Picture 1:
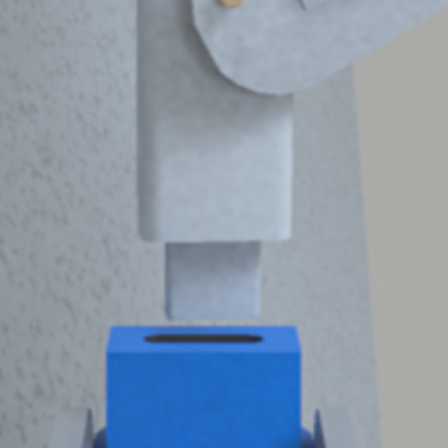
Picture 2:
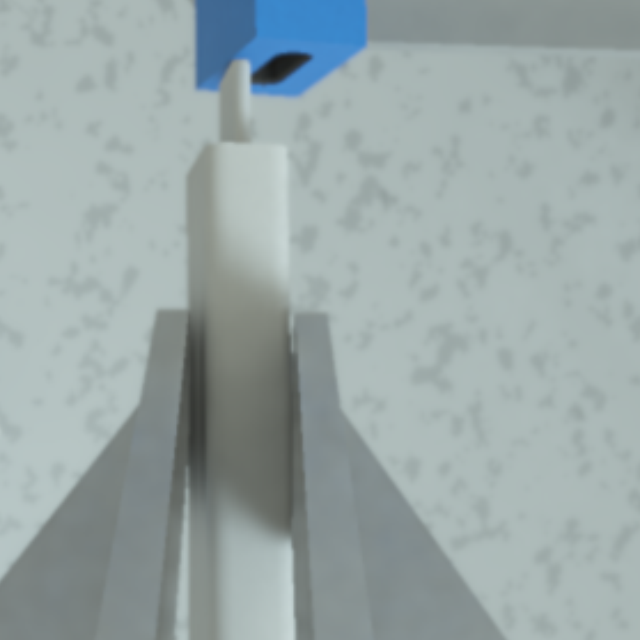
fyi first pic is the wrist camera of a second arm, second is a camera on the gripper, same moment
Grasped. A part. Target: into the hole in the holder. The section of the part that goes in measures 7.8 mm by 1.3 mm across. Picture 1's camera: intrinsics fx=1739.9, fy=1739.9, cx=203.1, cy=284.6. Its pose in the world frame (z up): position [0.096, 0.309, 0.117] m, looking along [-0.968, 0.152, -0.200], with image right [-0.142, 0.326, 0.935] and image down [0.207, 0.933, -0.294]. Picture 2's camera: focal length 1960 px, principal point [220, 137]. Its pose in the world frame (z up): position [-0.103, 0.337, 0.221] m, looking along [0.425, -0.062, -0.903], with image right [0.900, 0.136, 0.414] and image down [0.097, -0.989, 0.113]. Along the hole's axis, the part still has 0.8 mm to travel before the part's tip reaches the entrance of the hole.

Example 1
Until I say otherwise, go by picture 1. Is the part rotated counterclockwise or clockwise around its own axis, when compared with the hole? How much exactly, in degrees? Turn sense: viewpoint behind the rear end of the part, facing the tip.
counterclockwise, 9°

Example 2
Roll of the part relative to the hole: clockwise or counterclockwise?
counterclockwise

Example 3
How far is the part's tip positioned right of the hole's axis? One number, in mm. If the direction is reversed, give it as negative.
1

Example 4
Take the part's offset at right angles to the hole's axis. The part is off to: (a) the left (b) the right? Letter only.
b

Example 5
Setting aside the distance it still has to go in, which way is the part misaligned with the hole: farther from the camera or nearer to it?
Farther

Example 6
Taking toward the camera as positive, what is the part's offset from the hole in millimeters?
-4 mm

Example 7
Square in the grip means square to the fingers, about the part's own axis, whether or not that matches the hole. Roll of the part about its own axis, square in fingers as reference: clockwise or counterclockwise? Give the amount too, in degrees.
clockwise, 9°
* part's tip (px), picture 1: [212, 317]
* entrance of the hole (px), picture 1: [203, 338]
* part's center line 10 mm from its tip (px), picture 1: [213, 195]
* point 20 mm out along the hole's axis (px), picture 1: [203, 84]
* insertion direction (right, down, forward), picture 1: [0.00, 0.98, 0.21]
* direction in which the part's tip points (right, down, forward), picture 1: [-0.01, 0.98, 0.21]
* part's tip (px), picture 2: [234, 73]
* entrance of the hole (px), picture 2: [278, 69]
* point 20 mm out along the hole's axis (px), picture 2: [282, 332]
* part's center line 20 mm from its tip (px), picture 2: [237, 339]
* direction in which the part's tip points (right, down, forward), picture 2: [-0.01, -0.97, 0.25]
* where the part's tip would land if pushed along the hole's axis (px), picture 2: [233, 62]
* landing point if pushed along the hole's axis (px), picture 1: [212, 327]

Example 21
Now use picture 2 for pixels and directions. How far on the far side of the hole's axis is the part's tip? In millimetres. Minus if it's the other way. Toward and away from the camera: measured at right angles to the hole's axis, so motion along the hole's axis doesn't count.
-2

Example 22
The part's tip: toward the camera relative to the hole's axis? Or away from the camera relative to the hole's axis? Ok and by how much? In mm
toward, 2 mm
